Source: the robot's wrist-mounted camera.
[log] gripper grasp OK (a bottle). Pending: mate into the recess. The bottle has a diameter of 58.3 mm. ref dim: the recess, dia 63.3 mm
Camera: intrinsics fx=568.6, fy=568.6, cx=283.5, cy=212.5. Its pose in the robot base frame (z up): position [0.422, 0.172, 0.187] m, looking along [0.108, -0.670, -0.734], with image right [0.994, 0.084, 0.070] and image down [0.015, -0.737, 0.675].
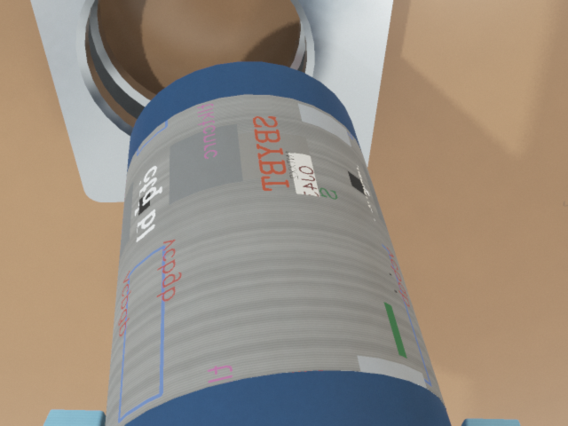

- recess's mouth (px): (198, 64)
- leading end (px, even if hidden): (244, 153)
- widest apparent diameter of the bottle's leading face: 209 px
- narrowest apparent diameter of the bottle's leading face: 157 px
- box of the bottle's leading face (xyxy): [137, 64, 345, 222]
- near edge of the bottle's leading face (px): (250, 64)
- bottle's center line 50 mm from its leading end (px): (263, 317)
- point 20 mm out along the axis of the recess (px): (195, 101)
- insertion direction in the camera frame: [-0.07, -0.68, 0.73]
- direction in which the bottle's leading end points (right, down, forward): [-0.13, -0.73, 0.67]
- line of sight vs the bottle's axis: 42°
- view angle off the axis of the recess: 28°
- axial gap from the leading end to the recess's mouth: 30 mm
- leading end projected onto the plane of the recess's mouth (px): (242, 94)
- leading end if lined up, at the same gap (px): (193, 122)
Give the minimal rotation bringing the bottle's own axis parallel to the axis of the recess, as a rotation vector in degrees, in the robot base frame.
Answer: [-5, -4, 0]
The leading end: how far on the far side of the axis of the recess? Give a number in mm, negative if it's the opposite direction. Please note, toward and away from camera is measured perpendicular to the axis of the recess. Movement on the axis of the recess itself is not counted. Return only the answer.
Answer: +9
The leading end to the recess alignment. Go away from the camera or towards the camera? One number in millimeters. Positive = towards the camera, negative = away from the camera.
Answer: +9
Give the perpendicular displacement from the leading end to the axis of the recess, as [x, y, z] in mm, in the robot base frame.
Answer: [-12.9, 9.3, 0.0]
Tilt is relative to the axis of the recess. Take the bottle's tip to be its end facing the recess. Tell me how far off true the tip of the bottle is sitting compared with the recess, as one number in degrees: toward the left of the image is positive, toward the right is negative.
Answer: 4°
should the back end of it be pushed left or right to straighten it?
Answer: left
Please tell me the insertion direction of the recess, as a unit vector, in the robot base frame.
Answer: [0.00, 0.00, -1.00]
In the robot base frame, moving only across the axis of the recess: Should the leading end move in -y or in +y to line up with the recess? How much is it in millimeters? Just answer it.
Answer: +y, 9 mm
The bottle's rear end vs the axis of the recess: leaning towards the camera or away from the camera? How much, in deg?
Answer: away, 5°
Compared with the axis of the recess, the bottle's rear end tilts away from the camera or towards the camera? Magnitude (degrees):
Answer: away, 5°
